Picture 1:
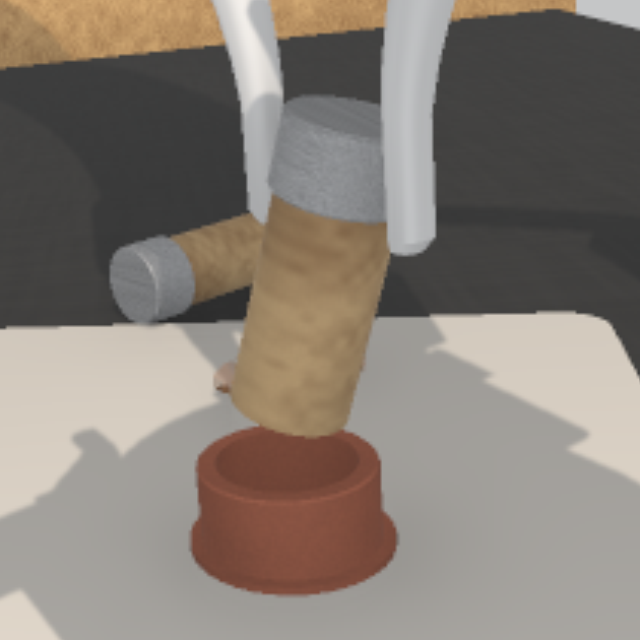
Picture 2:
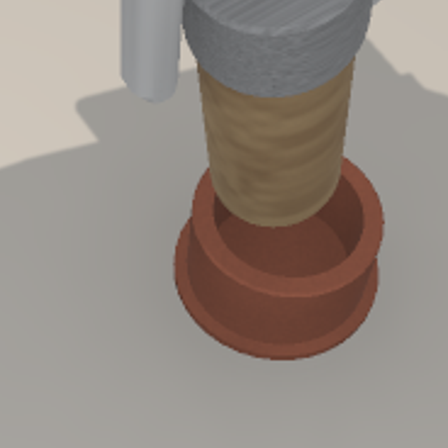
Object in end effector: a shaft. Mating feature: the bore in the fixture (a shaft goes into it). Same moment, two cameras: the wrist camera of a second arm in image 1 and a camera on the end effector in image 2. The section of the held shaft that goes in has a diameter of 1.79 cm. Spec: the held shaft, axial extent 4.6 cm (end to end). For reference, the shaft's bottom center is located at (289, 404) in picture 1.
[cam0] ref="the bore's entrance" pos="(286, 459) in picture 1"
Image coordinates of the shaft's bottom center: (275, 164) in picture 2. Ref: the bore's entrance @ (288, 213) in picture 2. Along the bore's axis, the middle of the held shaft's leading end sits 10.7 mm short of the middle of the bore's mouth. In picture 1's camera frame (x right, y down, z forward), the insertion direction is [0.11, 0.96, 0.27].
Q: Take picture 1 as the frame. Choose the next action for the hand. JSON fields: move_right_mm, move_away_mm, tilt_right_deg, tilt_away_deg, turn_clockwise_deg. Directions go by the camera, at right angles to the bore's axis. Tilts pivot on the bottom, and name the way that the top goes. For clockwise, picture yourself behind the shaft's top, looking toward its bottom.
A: {"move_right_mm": -1.0, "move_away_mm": 3.4, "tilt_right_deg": -15, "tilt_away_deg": 6, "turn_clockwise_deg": 0}
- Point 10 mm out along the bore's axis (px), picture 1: (282, 400)
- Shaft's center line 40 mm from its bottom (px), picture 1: (346, 155)
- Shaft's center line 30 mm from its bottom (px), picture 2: (275, 32)
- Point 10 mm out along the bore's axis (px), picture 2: (299, 165)
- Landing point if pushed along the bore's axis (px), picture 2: (265, 214)
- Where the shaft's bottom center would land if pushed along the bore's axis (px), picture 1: (293, 468)
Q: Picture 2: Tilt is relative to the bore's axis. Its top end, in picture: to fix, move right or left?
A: right
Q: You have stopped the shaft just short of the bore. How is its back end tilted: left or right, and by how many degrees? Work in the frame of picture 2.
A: Left, 5°
